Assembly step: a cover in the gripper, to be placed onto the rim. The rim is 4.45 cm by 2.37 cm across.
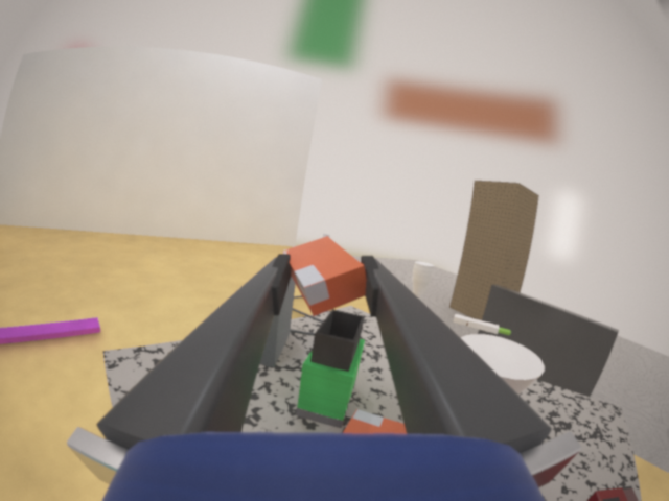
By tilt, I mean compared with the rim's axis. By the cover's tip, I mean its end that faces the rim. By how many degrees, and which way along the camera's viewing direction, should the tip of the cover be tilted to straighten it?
17° toward the camera

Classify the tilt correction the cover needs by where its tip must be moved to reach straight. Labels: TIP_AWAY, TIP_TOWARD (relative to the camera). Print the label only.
TIP_TOWARD

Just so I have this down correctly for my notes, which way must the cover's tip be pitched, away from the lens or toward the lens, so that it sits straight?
Toward

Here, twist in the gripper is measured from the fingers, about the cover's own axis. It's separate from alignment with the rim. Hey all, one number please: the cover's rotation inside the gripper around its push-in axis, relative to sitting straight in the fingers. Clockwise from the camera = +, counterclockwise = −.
-20°

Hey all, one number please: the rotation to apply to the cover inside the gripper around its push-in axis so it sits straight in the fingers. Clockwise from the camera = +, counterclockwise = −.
20°

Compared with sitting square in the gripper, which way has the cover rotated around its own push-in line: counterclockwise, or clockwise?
It has rotated counterclockwise, by 20 degrees.

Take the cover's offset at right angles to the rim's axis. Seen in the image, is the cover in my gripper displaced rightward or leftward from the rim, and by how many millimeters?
Leftward, 13.9 mm

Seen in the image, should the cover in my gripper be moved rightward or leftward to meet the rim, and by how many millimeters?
Rightward, 13.9 mm

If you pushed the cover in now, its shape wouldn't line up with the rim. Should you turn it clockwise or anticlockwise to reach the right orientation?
Turn it clockwise.

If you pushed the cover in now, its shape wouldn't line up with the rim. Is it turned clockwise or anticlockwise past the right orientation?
It's turned anticlockwise past it.

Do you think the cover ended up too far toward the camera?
Yes

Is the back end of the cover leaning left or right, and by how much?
Left, 19°

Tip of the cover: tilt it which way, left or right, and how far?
19° to the left

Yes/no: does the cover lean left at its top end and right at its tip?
yes
